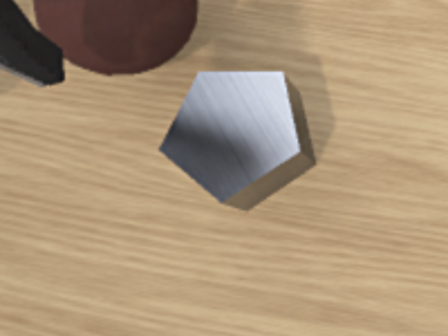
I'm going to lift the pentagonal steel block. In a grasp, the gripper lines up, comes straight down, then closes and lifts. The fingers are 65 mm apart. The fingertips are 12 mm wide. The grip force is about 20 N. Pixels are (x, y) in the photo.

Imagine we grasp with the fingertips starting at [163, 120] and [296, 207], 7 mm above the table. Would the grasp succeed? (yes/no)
yes
